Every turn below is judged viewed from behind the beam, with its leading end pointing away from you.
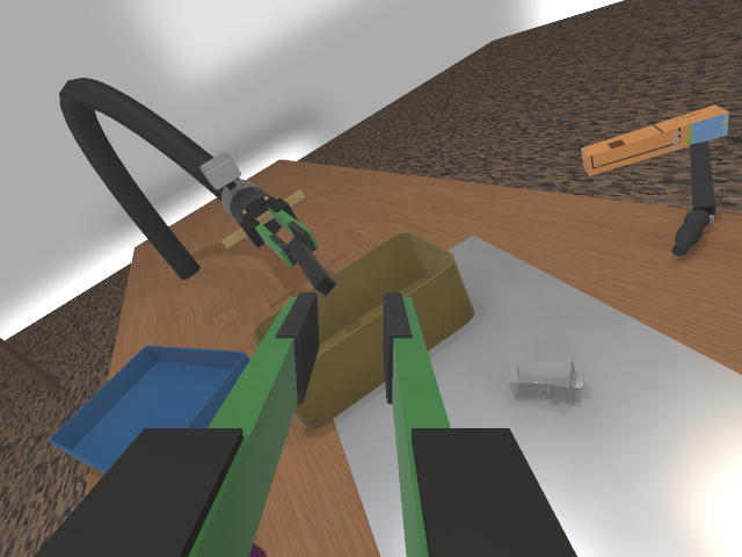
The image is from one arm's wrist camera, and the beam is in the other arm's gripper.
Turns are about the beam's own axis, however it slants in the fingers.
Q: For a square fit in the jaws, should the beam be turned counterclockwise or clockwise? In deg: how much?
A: 19.4° counterclockwise
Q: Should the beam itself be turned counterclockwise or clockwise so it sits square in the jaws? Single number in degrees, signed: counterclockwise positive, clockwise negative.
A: +19.4
